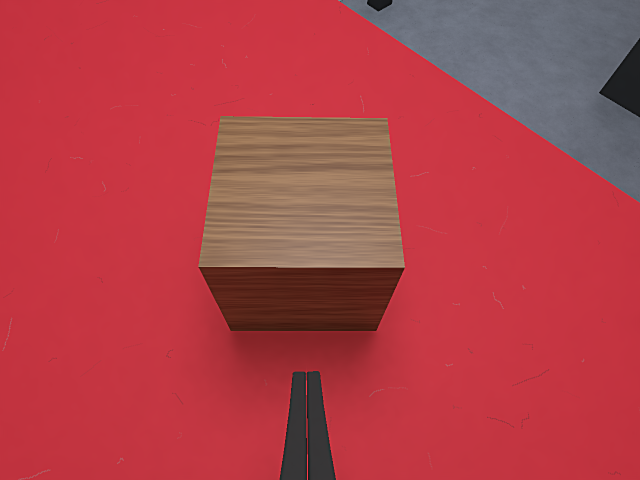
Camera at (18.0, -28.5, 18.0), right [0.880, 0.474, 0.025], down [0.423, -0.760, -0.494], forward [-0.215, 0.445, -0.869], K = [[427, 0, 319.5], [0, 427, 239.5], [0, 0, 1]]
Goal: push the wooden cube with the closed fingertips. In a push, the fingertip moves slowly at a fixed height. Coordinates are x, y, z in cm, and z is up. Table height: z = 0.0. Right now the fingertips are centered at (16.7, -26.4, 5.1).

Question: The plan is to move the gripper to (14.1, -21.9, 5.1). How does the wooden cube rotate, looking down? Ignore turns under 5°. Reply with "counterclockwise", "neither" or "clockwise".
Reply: neither

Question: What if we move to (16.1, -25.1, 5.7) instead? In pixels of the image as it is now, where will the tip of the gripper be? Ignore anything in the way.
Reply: (309, 329)

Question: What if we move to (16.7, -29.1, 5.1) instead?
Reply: (255, 479)
